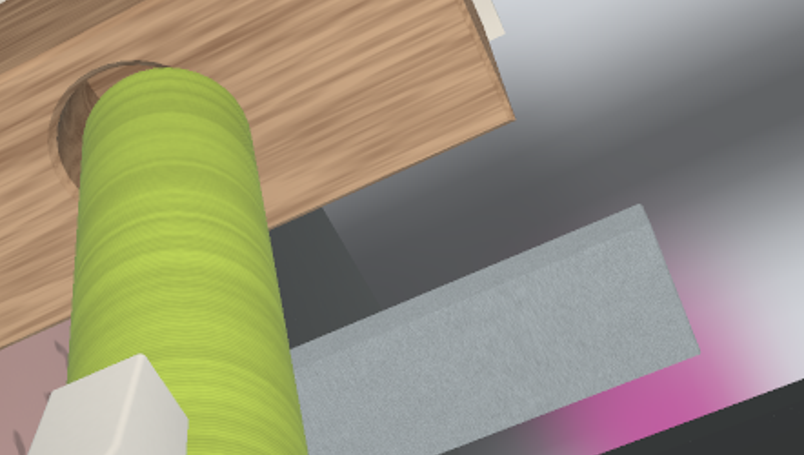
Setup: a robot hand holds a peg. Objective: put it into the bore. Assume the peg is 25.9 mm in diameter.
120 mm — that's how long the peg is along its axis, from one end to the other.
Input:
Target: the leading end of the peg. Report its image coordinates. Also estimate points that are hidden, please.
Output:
[167, 143]
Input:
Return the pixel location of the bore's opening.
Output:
[139, 146]
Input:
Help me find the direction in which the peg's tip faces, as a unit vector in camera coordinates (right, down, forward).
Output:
[-0.07, -0.55, 0.83]
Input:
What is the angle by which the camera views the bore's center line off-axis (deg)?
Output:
27 degrees
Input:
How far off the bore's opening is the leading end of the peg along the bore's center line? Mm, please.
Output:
3.2 mm
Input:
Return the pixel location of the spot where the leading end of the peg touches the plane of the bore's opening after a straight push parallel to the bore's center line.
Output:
[168, 134]
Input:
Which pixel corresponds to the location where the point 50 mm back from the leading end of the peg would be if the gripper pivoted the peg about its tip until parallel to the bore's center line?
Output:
[145, 321]
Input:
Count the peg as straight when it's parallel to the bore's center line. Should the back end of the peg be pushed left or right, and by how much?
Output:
Left, 4°
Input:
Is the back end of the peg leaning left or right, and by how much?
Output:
Right, 4°
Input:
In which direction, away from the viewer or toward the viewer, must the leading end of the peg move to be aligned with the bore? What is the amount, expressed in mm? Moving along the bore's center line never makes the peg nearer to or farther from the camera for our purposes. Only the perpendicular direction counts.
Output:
away, 2.9 mm
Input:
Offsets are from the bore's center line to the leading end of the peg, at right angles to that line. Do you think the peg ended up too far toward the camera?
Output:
Yes
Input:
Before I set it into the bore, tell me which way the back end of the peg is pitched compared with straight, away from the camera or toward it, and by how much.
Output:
Toward the camera by 3°
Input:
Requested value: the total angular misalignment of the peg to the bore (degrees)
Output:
5 degrees
